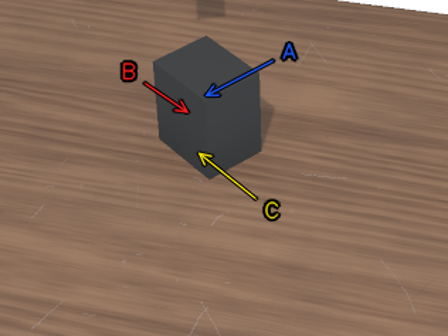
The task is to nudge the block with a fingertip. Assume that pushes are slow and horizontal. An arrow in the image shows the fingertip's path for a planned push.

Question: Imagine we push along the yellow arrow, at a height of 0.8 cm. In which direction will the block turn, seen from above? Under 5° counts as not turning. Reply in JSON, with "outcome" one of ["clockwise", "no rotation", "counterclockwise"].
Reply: {"outcome": "clockwise"}

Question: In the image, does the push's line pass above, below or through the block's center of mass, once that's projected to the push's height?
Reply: Below it

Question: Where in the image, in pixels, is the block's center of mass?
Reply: (207, 107)

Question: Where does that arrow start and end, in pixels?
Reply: From (255, 198) to (199, 153)
